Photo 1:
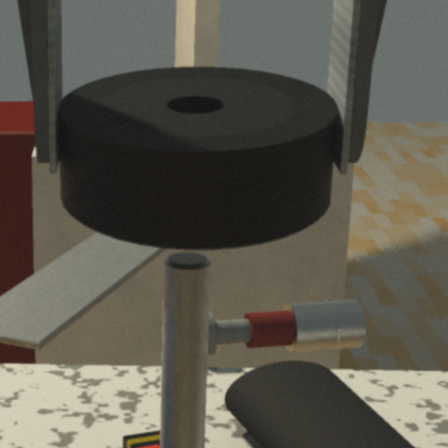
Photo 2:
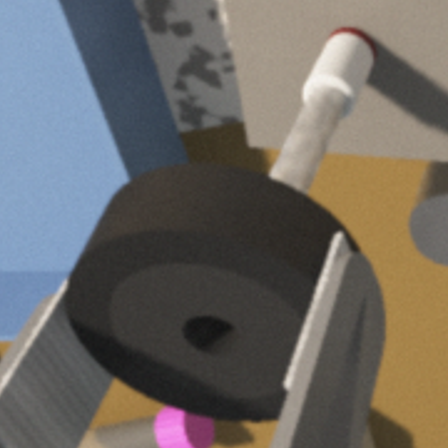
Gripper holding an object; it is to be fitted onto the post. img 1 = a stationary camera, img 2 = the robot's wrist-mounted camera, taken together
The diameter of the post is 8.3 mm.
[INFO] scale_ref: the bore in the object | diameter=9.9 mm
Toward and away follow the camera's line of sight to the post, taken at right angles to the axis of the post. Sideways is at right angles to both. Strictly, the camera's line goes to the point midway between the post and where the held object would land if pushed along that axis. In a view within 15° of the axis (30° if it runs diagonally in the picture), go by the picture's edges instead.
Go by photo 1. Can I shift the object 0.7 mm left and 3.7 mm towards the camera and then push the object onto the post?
Not yet. Tilt the object's rear end 6° away from the camera, pivoting on its leading end. Then make that move, and slide it straight on.
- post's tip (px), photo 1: (187, 258)
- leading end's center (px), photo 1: (193, 196)
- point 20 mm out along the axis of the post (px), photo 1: (190, 148)
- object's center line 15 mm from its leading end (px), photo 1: (195, 116)
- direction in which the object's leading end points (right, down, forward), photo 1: [0.05, 0.90, 0.43]
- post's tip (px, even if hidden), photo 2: (258, 249)
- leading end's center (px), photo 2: (238, 266)
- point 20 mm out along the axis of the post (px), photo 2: (225, 316)
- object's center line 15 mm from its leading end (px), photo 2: (215, 327)
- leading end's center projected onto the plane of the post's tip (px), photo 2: (254, 232)
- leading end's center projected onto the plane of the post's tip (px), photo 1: (191, 251)
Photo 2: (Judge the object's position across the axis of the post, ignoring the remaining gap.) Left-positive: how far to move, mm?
-1.8 mm
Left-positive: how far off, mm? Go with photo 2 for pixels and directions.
1.8 mm
